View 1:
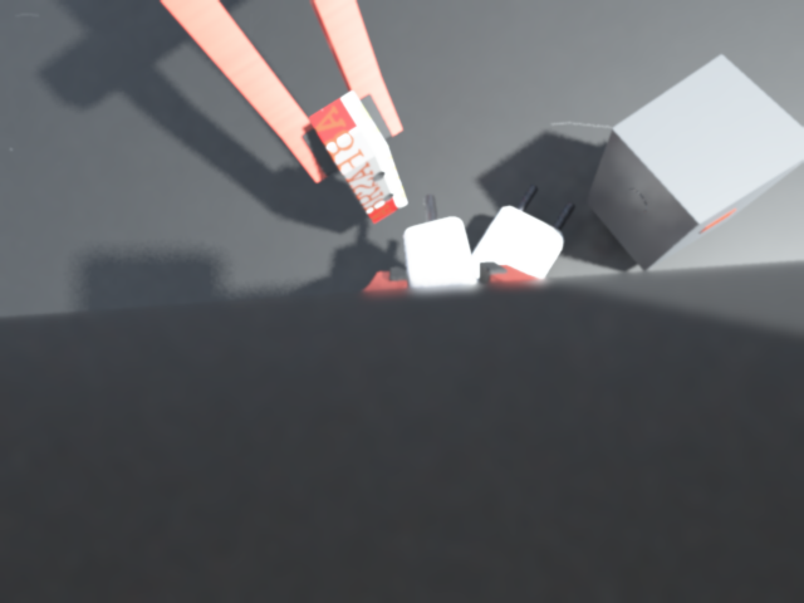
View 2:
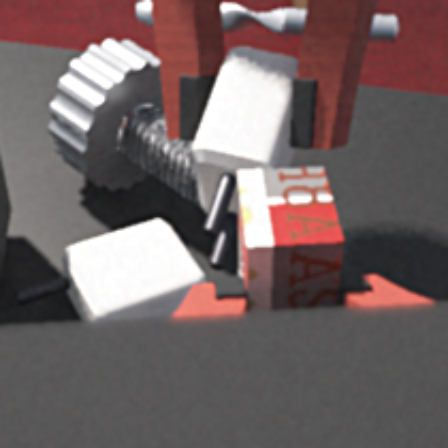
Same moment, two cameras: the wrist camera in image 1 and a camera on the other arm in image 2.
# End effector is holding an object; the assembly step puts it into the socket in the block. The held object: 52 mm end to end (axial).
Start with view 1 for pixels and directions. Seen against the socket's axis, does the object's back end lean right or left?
left
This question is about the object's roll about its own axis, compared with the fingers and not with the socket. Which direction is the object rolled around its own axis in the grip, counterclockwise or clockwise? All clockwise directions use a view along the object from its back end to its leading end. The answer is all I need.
counterclockwise
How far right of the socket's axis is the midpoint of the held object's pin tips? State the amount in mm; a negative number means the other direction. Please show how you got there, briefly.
Leading end at (434, 214), socket at (384, 187)
Gap along the axis ≈ 16.2 mm
Pushed straight in, it lands at (414, 182)
Its miss has a component of 28.0 px right
Scale that way ≈ 2.55 px/mm
Offset = 28.0 / 2.55 = 11.0 mm
Answer: 11.0
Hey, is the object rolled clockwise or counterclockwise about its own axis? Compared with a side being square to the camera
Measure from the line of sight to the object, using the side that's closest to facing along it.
counterclockwise
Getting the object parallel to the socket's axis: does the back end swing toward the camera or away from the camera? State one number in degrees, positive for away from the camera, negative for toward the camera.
27
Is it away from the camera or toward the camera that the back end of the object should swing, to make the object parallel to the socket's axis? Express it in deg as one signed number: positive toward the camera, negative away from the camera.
-27
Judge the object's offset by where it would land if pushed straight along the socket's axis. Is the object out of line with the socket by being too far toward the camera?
No
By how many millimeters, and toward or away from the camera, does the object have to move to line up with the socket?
11.5 mm toward the camera.
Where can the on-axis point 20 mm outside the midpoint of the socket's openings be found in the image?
(410, 229)
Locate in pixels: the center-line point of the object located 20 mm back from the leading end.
(440, 253)
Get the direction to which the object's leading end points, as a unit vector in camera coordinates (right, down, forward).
[-0.08, -0.84, 0.54]
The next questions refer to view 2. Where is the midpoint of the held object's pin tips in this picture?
(213, 252)
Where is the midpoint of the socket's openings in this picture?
(267, 259)
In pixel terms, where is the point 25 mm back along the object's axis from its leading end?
(241, 169)
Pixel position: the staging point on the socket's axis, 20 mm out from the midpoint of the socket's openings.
(259, 206)
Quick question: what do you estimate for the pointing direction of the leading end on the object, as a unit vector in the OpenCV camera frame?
[-0.29, 0.91, -0.29]
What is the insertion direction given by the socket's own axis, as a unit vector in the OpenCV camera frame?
[0.06, 0.73, -0.68]
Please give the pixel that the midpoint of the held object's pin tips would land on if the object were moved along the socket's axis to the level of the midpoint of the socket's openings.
(216, 295)
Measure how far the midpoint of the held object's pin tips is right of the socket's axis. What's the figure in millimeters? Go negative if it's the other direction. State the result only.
-12.8
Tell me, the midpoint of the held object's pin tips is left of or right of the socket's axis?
left
